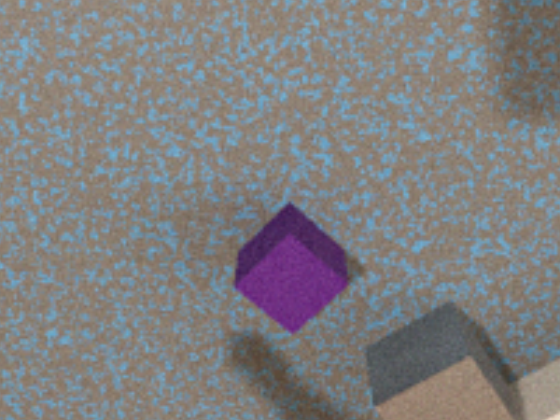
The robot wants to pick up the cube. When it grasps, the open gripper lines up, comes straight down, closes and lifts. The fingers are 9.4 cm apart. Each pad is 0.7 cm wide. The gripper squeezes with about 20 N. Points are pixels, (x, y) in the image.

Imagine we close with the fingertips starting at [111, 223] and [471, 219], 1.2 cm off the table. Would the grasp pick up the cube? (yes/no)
no
